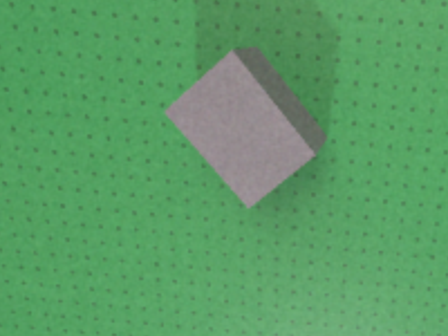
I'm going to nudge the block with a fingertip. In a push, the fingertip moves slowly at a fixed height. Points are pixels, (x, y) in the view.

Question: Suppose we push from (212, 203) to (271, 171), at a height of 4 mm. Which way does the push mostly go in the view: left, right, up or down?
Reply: right

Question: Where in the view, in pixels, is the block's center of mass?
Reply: (253, 125)

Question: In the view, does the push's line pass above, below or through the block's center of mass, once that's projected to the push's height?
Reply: Below it

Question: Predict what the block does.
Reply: It slides, and turns counterclockwise by about 40° (seen from above).
